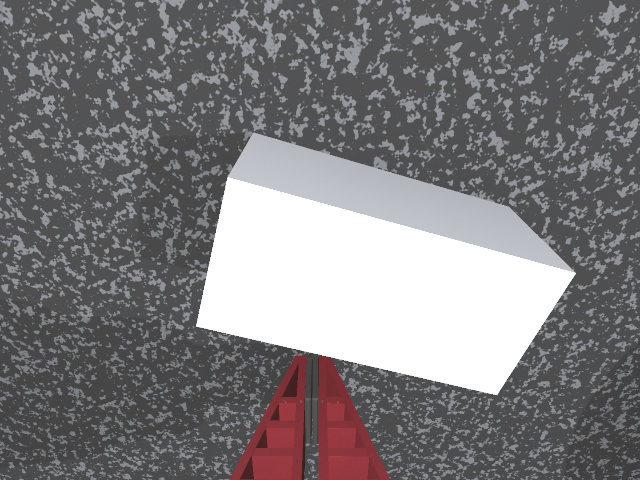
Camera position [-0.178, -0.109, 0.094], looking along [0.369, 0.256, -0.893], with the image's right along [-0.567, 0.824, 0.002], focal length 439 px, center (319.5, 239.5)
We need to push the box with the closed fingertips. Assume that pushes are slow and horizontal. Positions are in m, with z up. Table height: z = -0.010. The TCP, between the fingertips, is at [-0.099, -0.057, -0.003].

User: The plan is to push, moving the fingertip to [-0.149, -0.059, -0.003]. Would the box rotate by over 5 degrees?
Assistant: Yes

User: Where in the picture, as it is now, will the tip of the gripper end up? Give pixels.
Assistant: [416, 251]
